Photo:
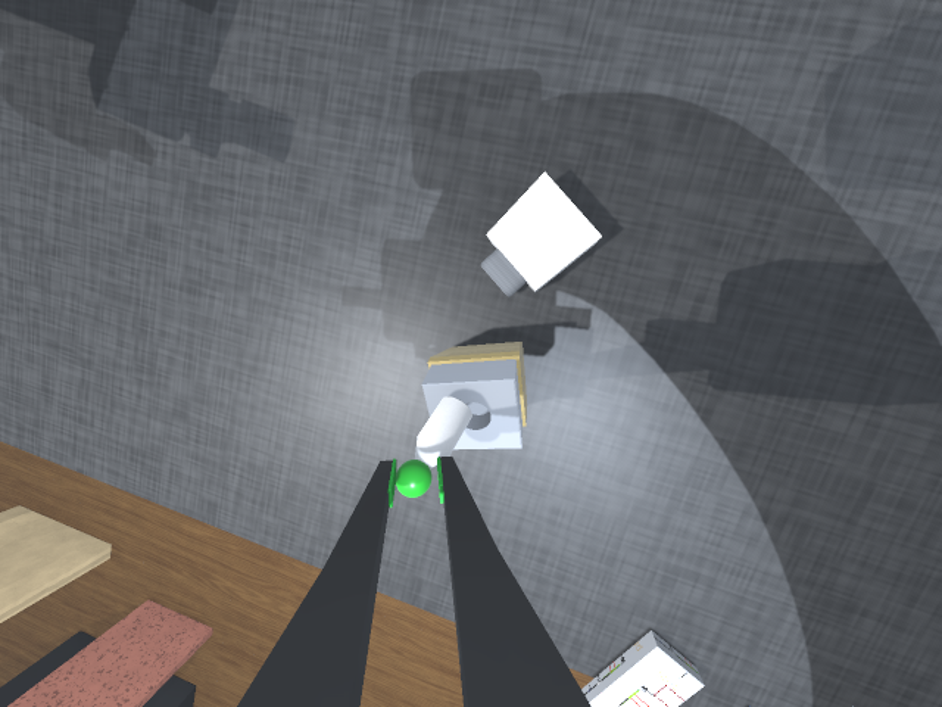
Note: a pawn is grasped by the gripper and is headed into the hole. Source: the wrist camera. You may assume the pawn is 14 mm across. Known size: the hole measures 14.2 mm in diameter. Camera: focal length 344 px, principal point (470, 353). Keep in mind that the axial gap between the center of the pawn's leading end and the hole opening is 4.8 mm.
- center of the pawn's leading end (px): (457, 407)
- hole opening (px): (474, 416)
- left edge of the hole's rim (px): (457, 412)
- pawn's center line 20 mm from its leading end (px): (431, 449)
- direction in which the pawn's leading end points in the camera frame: [0.45, -0.68, 0.58]
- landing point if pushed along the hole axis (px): (459, 400)
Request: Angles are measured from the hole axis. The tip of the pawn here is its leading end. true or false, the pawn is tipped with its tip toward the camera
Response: true
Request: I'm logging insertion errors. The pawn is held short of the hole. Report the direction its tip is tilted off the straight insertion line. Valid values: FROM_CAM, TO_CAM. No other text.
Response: TO_CAM
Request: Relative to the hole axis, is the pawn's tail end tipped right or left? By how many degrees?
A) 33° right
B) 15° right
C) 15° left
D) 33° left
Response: C
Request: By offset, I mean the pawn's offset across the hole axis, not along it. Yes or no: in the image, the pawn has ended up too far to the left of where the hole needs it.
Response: Yes
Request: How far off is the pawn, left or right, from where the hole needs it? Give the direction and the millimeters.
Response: 8 mm left
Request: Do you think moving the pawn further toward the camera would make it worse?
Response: Yes
